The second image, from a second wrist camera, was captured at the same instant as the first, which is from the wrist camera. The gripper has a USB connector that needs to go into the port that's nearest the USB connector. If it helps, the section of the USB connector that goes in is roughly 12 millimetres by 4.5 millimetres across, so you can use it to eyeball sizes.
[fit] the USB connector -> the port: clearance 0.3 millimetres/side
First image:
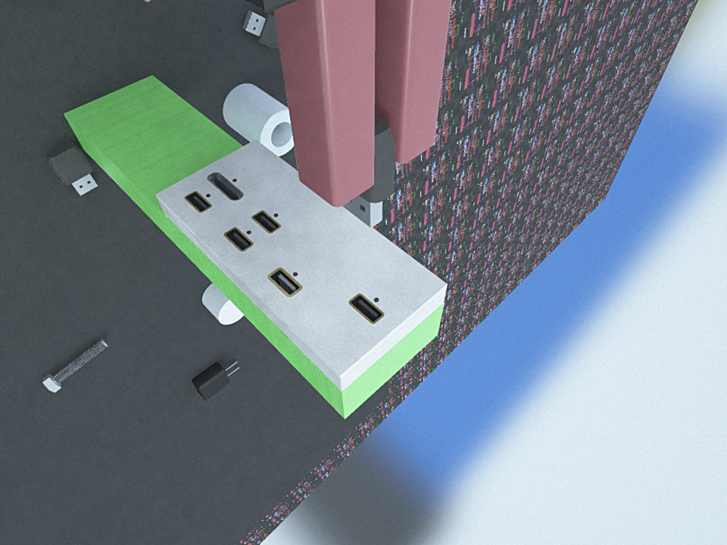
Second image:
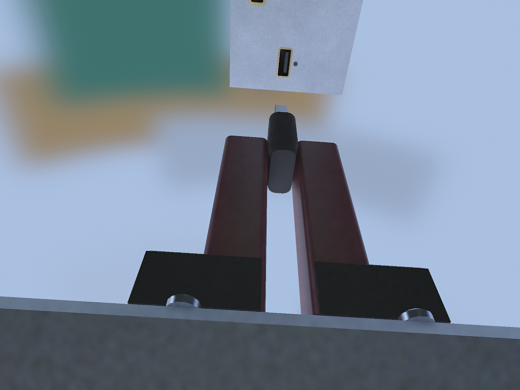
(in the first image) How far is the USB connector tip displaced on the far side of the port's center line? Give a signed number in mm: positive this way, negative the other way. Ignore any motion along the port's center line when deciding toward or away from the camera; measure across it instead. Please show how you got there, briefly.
The first image: tip at [362, 213], port at [366, 308]
The second image: tip at [279, 120], port at [284, 63]
Let g be the gap along the axis, d the offset away from the first image's camera, and s the offset to the right in the first image
s ≈ -0.9 mm
In the first image it looks 27.2 mm out along the axis: 0.55 g + 0.83 d = 27.2
In the second image it looks 19.1 mm out along the axis: 0.33 g - 0.56 d + 0.76 s = 19.1
Solving: g = 54.4 mm, d = -3.3 mm
So: -3.3
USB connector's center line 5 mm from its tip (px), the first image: [361, 201]
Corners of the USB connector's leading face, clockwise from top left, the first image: [342, 206], [353, 199], [382, 220], [371, 228]
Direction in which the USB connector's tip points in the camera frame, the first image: [0.01, 0.60, 0.80]
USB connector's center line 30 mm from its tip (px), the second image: [281, 167]
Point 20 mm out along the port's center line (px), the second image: [285, 79]
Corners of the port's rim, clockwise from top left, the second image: [280, 48], [291, 49], [288, 76], [277, 75]
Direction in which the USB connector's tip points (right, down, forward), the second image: [0.02, -0.63, 0.78]
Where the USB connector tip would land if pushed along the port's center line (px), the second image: [277, 66]
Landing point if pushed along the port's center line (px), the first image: [364, 316]
